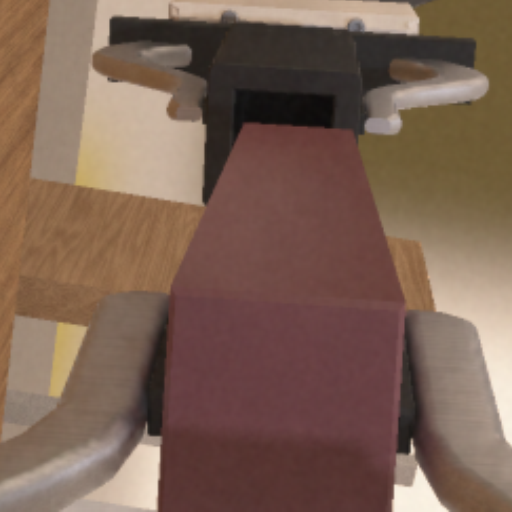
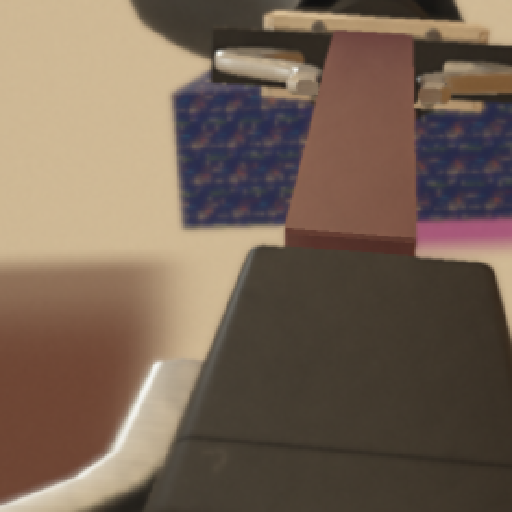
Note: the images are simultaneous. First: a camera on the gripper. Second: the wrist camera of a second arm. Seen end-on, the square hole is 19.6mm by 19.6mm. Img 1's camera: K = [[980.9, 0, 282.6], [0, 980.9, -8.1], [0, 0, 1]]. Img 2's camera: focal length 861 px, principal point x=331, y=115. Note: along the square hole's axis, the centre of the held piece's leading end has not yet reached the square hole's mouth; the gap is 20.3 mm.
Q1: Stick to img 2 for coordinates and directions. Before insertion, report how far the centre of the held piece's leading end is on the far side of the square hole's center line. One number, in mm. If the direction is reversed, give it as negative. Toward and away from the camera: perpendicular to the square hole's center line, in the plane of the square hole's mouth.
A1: 0.8

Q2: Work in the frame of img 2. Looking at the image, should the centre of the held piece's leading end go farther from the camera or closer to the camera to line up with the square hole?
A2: Closer

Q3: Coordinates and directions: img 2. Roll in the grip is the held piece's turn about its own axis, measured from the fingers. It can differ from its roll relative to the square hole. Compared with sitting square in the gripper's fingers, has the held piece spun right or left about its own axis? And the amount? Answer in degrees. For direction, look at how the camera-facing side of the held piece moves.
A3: 0.0 degrees

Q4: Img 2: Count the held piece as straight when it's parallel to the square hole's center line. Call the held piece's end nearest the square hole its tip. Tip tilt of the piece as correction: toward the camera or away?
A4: As correction, the tip should be tilted 7.8° toward the camera.

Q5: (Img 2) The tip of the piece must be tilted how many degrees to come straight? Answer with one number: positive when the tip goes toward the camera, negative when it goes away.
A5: +7.8°
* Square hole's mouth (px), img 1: x=281, y=141
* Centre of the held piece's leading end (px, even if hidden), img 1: x=295, y=179
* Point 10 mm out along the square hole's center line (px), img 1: x=279, y=157
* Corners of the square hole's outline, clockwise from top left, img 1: x=234, y=90, x=333, y=96, x=327, y=191, x=229, y=185
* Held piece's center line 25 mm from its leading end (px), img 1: x=293, y=212
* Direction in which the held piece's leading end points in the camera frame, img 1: [0.02, -0.01, 1.00]
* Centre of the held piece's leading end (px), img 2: x=346, y=291
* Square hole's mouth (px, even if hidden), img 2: x=363, y=363
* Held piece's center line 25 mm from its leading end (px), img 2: x=355, y=208
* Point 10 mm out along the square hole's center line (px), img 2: x=366, y=323
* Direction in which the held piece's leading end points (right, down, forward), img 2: [-0.08, 0.40, -0.91]
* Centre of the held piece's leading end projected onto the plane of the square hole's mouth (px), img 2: x=337, y=365
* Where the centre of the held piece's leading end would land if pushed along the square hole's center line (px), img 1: x=297, y=145

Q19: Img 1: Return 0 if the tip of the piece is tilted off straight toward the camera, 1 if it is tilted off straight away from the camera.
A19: 1

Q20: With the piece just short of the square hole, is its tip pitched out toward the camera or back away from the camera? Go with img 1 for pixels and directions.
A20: Back away from the camera
